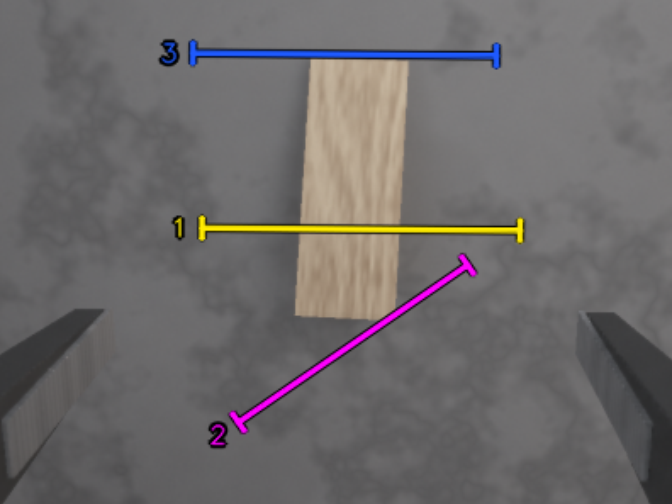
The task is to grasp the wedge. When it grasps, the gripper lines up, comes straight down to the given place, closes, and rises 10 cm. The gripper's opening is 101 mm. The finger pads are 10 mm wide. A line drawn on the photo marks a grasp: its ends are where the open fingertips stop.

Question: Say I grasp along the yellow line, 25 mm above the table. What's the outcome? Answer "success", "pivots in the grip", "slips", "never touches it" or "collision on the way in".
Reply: never touches it
